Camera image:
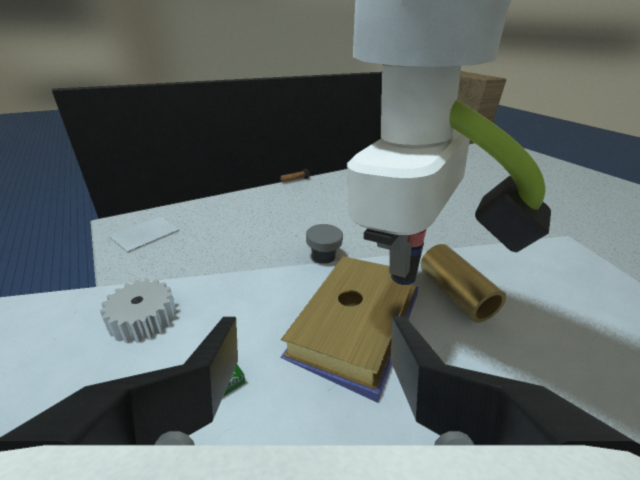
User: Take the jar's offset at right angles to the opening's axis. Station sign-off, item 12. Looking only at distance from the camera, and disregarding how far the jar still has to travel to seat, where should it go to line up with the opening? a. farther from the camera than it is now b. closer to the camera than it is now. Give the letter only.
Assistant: b

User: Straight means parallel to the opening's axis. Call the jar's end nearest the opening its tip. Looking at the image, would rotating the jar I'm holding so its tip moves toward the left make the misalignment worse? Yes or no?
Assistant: Yes

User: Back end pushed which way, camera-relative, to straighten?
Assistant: Away from the camera.

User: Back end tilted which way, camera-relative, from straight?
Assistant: Toward the camera.

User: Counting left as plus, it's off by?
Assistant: -42.9 mm
